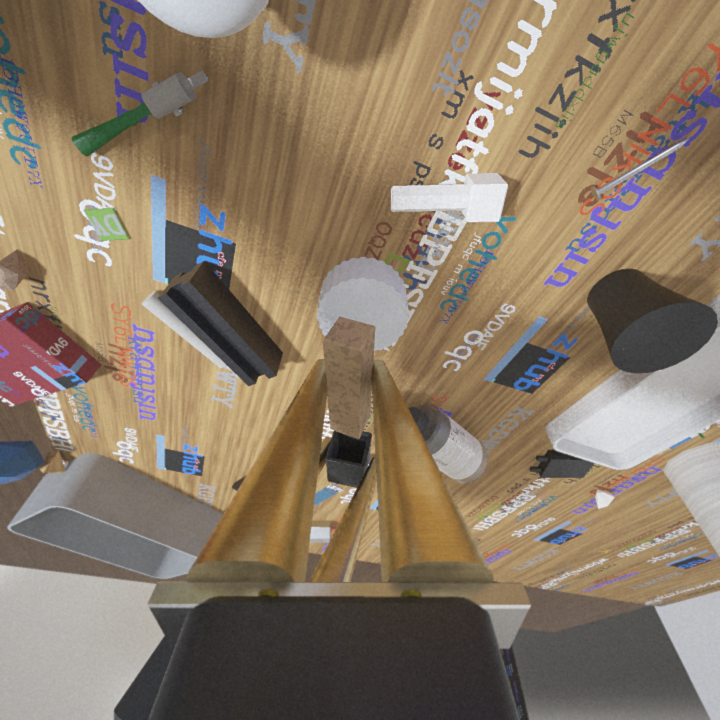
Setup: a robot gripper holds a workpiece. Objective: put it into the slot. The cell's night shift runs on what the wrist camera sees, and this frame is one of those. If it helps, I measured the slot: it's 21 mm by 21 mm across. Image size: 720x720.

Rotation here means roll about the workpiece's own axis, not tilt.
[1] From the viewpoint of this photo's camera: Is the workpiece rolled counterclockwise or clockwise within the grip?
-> Clockwise
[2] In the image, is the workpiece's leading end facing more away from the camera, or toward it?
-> Away
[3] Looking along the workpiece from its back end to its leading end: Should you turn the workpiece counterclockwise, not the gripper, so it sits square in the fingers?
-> Yes
